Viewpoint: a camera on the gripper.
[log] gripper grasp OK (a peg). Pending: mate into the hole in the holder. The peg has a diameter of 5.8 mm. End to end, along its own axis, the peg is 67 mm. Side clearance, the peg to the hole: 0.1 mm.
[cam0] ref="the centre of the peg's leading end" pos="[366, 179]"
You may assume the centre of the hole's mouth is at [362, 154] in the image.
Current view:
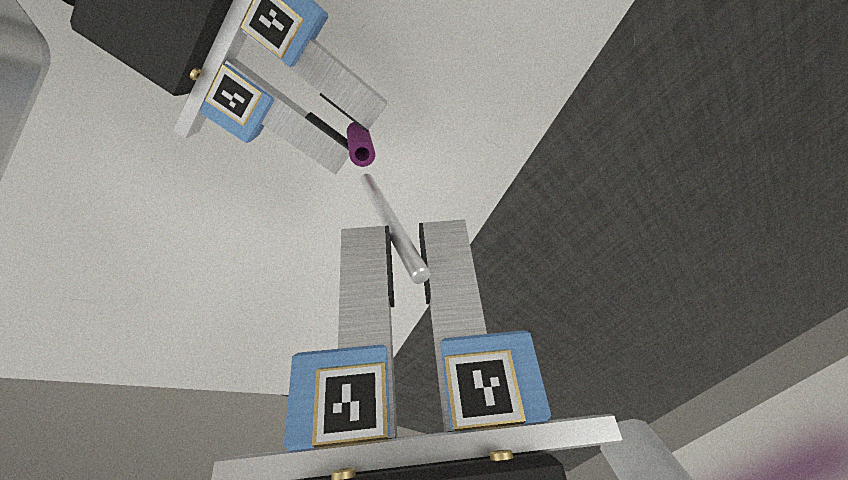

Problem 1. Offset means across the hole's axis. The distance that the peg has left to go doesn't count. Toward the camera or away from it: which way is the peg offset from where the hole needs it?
Away
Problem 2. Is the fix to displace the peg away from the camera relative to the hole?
No
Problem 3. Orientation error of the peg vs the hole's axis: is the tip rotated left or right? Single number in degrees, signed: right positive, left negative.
-9
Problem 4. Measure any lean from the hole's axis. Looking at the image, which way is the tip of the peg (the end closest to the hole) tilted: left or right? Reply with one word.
left
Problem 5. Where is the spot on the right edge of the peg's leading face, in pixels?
[371, 178]
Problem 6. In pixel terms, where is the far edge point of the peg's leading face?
[367, 184]
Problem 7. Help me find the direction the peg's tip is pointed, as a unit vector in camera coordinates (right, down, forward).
[-0.37, -0.56, 0.74]
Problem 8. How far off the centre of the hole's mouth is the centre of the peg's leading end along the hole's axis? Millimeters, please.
0.5 mm
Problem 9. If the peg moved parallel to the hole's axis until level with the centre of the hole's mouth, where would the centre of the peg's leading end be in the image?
[366, 178]
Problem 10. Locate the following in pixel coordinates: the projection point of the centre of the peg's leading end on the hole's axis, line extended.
[362, 155]
